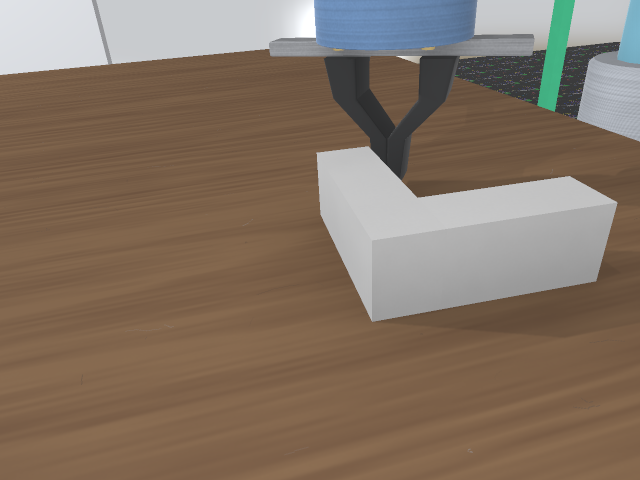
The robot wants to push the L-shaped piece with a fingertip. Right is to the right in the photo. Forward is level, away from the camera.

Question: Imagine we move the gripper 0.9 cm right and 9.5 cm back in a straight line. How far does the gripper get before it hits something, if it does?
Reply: About 3.0 cm
